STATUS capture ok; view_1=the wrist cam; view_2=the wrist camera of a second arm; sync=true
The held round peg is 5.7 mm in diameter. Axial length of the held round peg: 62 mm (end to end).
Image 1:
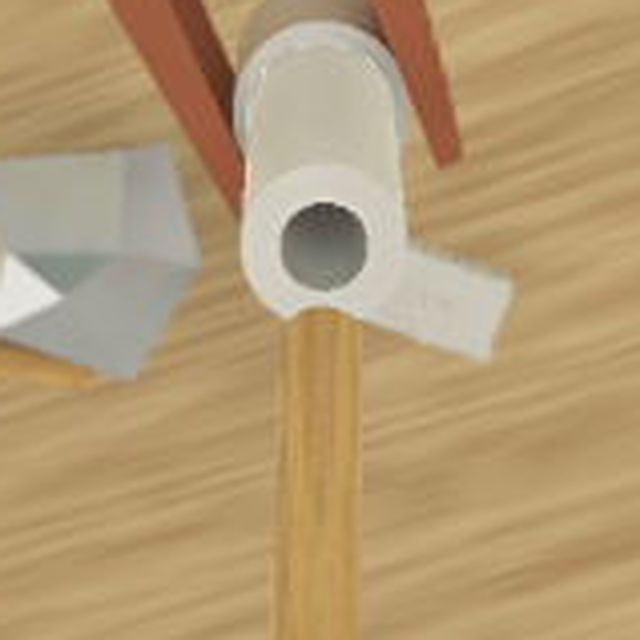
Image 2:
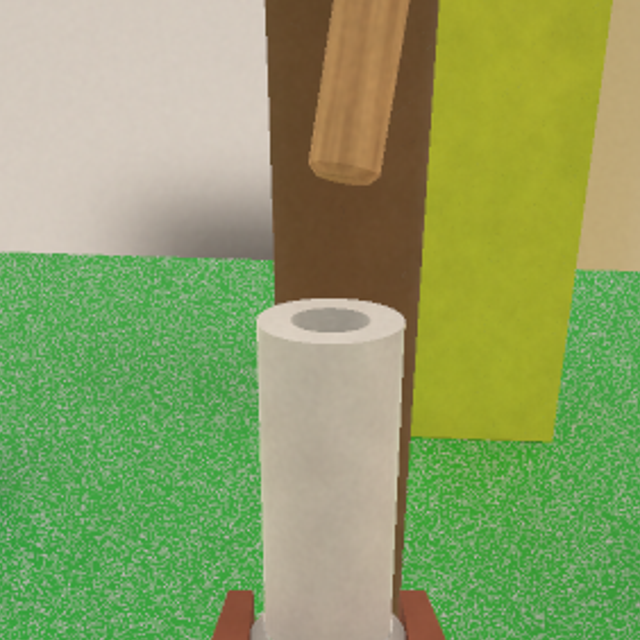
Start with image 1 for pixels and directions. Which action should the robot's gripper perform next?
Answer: Tilt the held round peg's tail end 21.2° toward the viewer, pivoting on its tip. Move the held round peg 2.0 mm toward the viewer. Then guide it straight in.
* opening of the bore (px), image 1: (323, 247)
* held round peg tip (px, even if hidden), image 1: (323, 330)
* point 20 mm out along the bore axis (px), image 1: (326, 358)
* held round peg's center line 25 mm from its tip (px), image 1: (315, 611)
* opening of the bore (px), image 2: (330, 320)
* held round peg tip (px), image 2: (342, 179)
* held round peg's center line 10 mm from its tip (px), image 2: (365, 39)
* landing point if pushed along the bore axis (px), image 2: (340, 313)
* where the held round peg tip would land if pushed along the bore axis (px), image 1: (322, 273)
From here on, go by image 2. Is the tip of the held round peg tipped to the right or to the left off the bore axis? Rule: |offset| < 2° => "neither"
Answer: left
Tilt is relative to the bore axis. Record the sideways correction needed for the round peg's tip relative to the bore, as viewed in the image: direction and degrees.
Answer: Right, 9.1°
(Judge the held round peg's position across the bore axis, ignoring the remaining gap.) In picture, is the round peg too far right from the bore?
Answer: Yes
